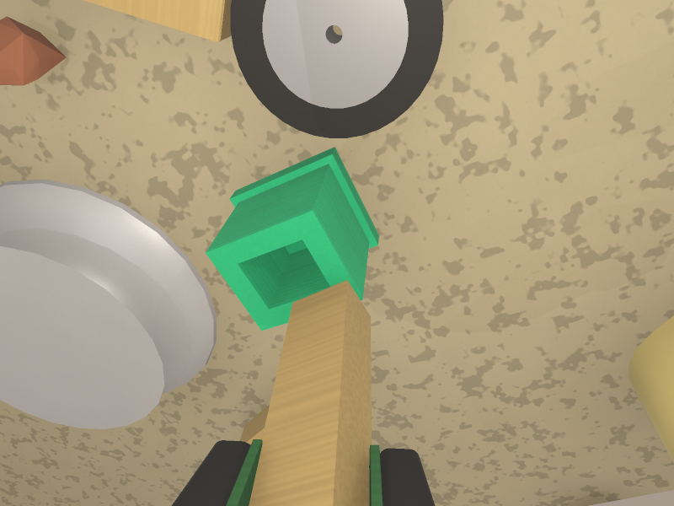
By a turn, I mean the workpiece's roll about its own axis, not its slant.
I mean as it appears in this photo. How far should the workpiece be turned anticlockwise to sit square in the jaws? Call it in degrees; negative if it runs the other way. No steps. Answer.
-28
